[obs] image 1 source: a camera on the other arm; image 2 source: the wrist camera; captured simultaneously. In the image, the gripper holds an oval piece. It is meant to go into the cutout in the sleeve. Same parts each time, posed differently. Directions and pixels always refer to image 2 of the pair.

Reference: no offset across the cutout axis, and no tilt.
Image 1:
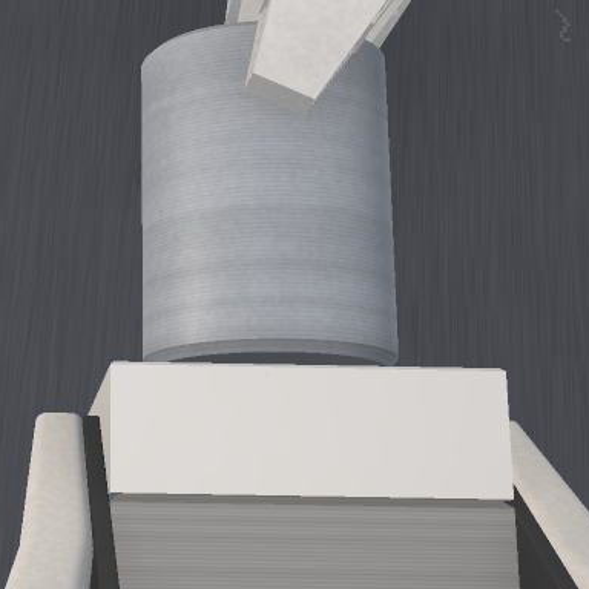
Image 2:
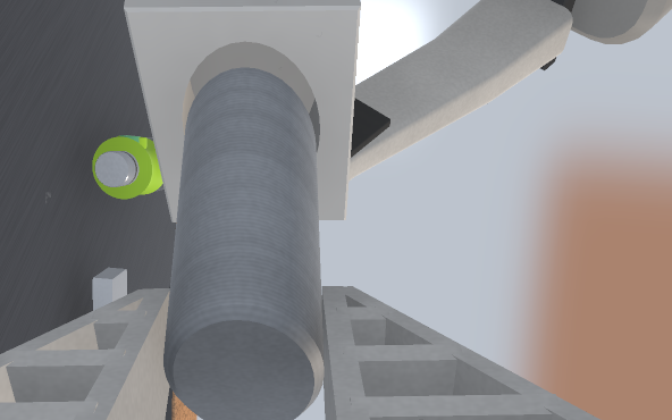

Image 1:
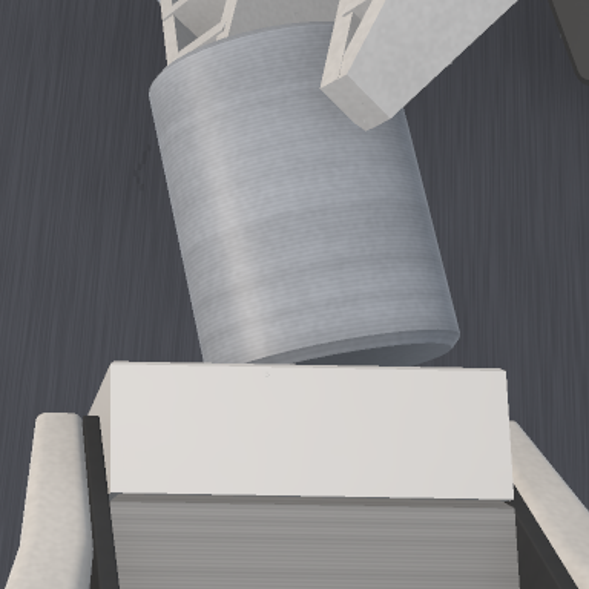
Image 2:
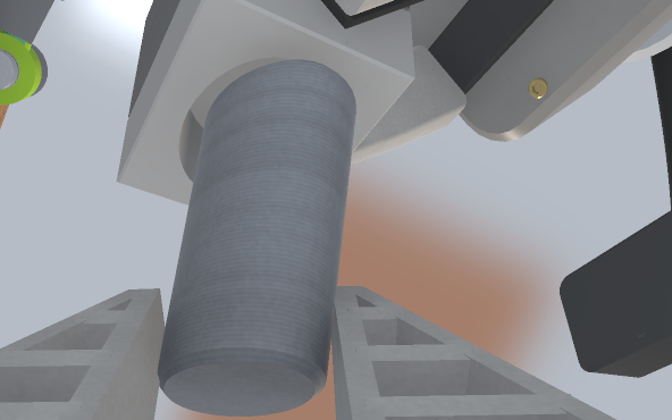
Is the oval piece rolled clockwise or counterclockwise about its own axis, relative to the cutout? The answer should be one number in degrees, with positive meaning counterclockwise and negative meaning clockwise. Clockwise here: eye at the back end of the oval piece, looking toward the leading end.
+1
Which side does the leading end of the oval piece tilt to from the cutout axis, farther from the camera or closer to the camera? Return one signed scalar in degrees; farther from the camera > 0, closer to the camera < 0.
-9
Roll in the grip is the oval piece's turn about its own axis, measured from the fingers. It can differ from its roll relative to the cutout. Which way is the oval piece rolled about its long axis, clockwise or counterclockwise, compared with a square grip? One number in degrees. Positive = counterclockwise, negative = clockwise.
-26
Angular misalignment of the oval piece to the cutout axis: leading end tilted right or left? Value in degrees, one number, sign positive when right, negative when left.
+5
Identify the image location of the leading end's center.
[278, 120]
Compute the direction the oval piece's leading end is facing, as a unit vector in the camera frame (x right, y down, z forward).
[0.11, -0.93, 0.35]

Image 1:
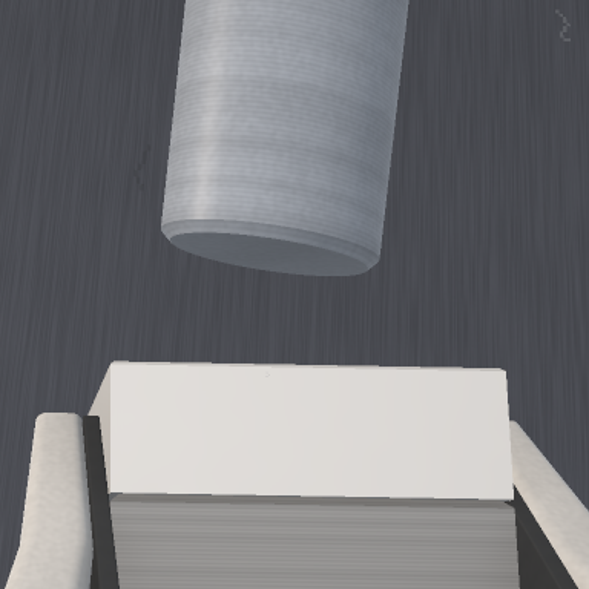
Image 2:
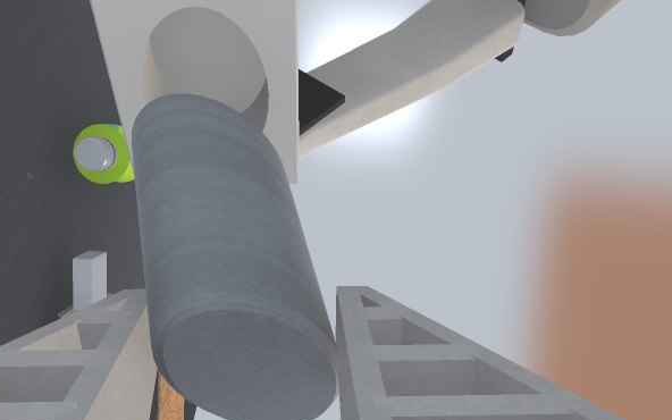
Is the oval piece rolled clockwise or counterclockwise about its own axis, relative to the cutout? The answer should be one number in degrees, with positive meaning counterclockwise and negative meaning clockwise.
+30
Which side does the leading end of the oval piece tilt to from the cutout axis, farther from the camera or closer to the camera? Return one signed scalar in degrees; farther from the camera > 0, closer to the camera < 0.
+7
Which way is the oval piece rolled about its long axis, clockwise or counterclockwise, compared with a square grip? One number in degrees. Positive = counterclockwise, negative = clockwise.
+30
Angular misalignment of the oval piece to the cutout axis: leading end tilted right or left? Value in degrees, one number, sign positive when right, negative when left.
-10
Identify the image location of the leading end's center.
[213, 166]
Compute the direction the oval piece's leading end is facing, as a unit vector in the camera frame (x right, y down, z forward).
[-0.20, -0.76, 0.62]

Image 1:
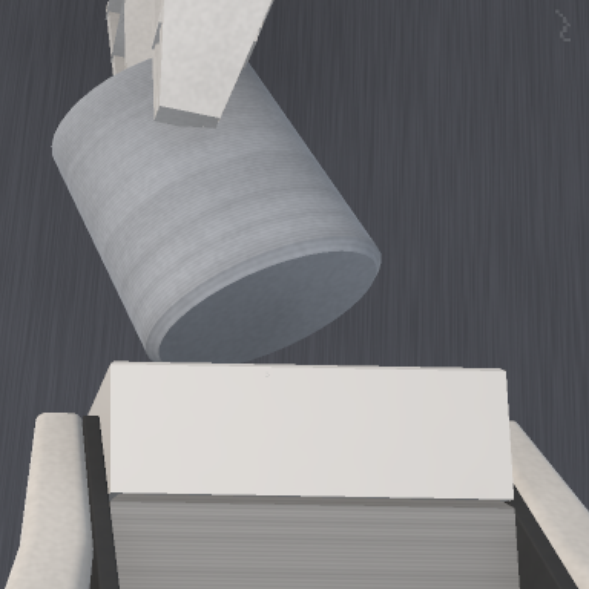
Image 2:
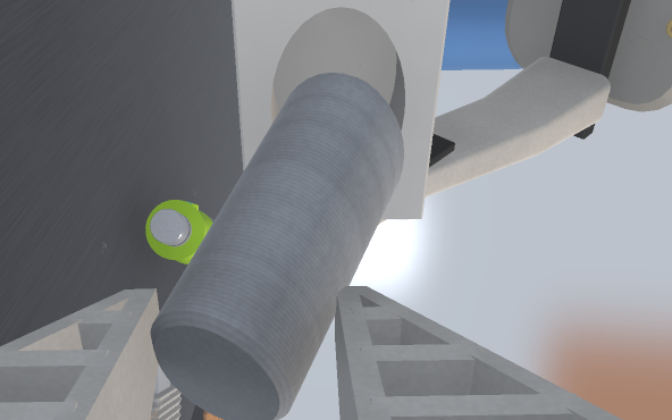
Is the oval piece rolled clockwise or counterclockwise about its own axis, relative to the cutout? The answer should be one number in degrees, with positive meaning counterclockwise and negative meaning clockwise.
-10
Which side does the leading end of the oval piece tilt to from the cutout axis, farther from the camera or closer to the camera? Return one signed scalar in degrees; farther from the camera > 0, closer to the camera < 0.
-15
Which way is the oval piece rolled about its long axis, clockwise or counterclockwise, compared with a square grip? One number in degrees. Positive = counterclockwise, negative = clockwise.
-6
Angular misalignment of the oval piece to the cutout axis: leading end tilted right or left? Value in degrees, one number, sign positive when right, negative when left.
+26
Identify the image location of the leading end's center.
[341, 146]
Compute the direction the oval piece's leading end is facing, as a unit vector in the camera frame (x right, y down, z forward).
[0.40, -0.82, 0.42]

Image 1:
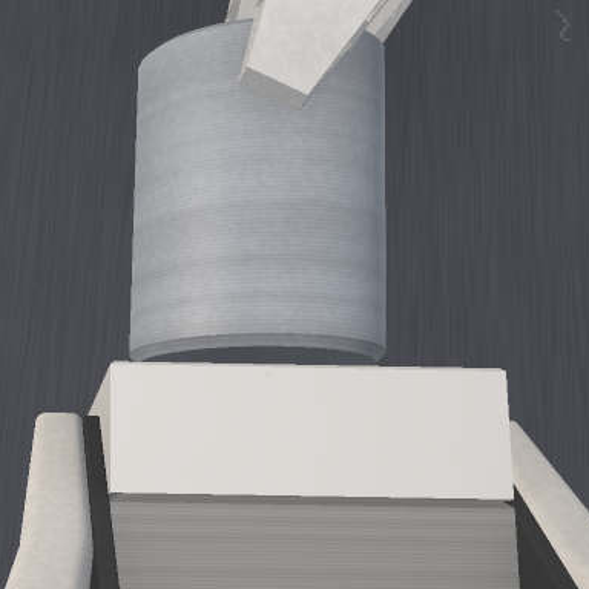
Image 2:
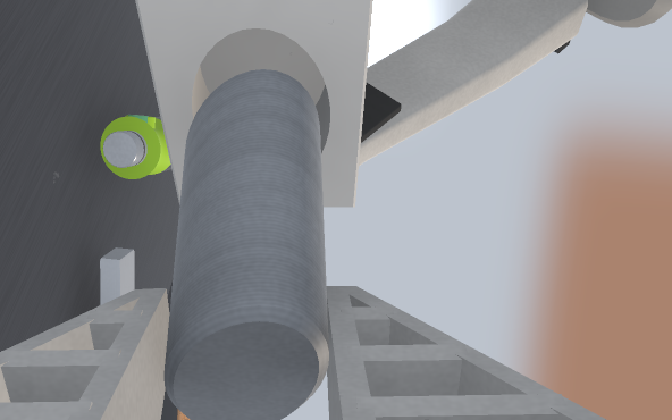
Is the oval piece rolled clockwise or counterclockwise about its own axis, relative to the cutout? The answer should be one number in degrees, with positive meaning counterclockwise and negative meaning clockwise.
-16
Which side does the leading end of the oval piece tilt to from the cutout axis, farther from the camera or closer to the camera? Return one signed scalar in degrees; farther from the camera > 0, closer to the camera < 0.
+2
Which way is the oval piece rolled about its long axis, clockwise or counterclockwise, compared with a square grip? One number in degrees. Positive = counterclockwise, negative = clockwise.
-16
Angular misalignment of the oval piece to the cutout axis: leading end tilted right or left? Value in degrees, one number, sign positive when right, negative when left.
-1
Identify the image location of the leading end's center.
[251, 146]
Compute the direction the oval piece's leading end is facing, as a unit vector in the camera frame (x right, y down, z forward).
[-0.02, -0.84, 0.53]

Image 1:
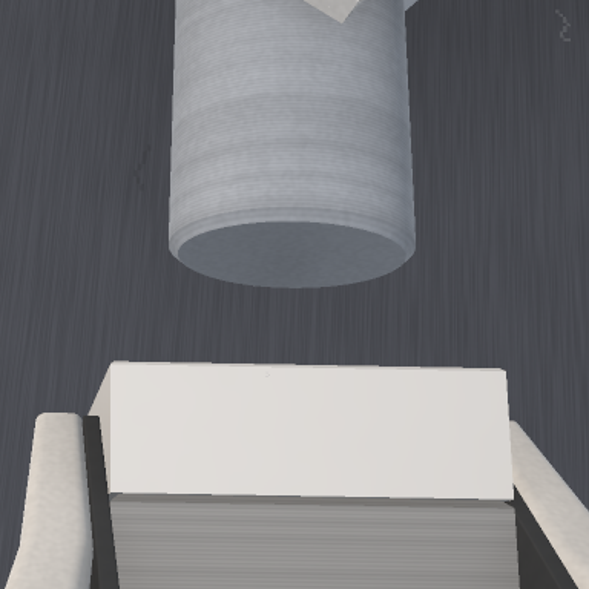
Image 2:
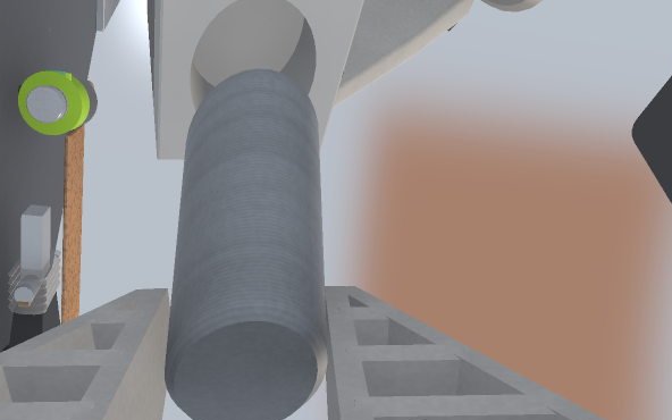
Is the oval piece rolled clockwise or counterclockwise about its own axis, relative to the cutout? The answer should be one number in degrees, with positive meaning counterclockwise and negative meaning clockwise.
-3
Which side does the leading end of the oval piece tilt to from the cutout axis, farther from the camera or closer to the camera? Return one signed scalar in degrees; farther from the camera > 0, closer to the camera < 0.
+5
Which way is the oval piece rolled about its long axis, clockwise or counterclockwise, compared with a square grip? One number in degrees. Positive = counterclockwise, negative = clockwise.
-13
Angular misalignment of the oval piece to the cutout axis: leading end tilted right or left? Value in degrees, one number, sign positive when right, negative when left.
+7
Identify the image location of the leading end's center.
[251, 146]
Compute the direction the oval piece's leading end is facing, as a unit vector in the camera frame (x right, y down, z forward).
[-0.02, -0.84, 0.53]
